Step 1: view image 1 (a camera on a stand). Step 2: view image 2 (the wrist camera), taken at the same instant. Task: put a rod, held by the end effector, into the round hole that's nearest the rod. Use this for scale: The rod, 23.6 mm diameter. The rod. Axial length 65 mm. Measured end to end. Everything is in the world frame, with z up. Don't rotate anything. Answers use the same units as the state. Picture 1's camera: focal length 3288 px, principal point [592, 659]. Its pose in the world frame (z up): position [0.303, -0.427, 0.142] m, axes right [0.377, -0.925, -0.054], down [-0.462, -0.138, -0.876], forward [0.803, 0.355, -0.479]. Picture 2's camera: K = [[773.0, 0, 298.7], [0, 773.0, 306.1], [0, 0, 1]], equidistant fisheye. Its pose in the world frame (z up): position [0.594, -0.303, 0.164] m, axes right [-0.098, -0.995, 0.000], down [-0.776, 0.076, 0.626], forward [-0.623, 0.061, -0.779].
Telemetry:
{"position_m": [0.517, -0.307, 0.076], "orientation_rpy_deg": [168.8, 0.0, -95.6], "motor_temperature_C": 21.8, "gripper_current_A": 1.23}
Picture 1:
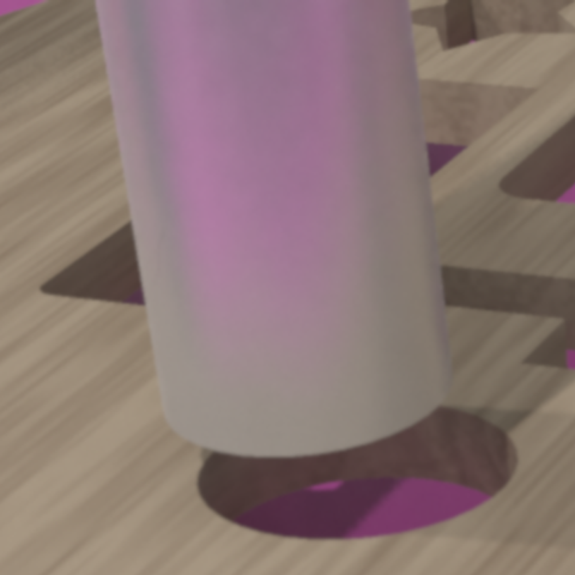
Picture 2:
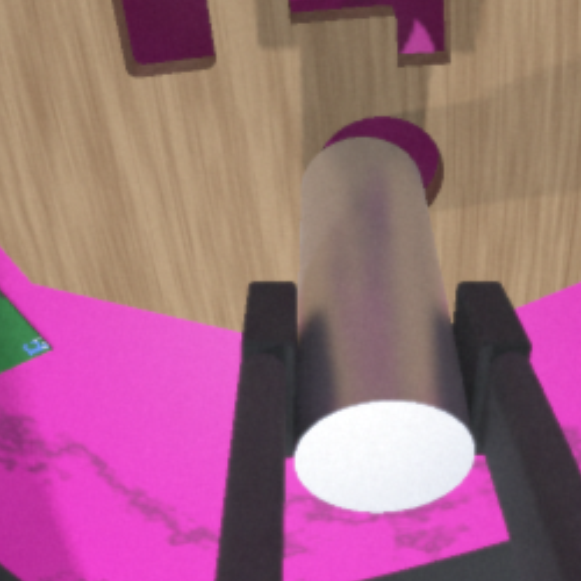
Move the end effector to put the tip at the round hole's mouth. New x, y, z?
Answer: [0.517, -0.311, 0.070]
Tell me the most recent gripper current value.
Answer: 1.23 A
